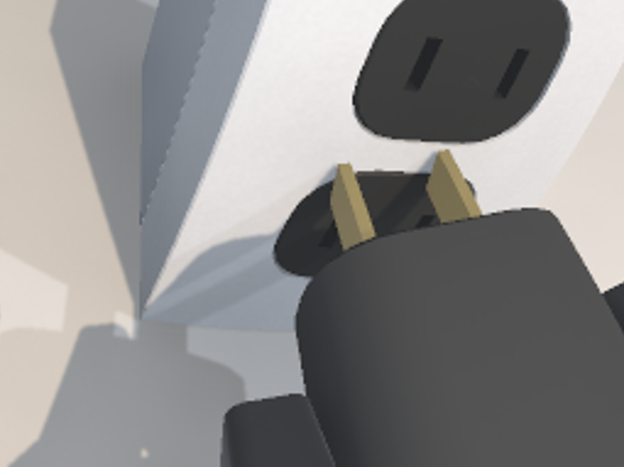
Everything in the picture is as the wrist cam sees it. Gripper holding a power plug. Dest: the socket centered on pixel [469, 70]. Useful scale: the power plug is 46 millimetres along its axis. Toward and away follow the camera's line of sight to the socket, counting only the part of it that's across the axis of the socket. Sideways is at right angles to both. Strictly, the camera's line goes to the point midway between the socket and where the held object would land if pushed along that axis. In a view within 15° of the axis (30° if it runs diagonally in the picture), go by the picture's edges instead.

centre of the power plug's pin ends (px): (389, 174)
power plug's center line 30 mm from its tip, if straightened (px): (468, 387)
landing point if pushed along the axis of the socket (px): (388, 173)
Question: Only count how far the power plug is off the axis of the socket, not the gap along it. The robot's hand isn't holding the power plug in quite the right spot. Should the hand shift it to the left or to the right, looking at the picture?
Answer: It should shift it to the right.
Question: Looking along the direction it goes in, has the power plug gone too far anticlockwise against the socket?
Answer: Yes
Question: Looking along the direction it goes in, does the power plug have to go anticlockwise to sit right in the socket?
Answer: No
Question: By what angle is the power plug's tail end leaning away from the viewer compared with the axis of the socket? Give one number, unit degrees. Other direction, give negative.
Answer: 0.0
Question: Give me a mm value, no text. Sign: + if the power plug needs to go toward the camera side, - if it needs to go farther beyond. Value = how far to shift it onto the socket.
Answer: 8
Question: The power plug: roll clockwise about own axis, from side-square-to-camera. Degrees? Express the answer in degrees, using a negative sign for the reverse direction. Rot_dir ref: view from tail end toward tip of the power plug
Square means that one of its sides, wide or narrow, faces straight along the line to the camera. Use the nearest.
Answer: 26.9
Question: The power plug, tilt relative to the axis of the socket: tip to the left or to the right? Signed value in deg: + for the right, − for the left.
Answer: 0.0
